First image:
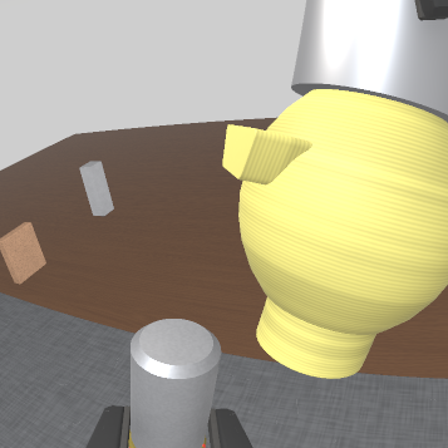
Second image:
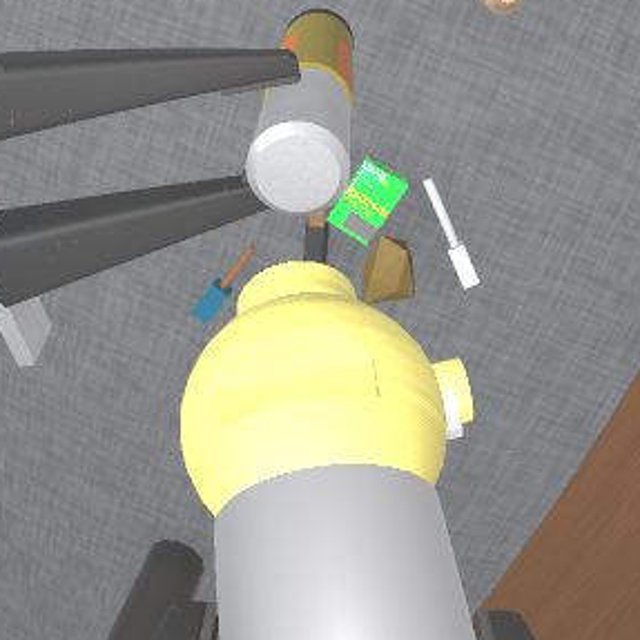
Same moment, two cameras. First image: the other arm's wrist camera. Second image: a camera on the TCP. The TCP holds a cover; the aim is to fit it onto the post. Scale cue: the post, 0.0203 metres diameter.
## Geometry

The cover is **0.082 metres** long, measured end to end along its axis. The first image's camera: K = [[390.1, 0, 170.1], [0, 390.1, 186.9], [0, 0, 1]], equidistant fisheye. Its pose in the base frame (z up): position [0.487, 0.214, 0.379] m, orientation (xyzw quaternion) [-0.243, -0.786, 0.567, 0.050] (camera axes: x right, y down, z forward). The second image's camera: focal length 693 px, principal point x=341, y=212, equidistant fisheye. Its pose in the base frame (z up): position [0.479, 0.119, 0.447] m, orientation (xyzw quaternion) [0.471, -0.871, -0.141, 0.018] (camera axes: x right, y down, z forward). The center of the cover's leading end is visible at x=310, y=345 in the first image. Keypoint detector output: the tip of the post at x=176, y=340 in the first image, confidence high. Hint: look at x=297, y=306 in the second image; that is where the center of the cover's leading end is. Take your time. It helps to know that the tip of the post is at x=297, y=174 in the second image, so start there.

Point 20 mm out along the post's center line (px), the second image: x=289, y=228
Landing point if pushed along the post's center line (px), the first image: x=307, y=354
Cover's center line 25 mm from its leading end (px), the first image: x=347, y=238
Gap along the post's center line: 2.5 mm
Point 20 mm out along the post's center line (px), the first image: x=183, y=262
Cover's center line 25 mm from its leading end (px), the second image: x=309, y=399
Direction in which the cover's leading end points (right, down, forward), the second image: [-0.14, -0.59, 0.80]
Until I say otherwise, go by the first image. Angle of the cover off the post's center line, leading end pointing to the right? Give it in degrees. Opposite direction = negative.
-6
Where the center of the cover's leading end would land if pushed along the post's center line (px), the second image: x=297, y=298
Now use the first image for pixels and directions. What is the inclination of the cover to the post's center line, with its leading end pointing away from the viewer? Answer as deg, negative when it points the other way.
-10
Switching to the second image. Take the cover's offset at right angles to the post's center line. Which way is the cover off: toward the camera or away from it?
Away from the camera, 29.2 mm.
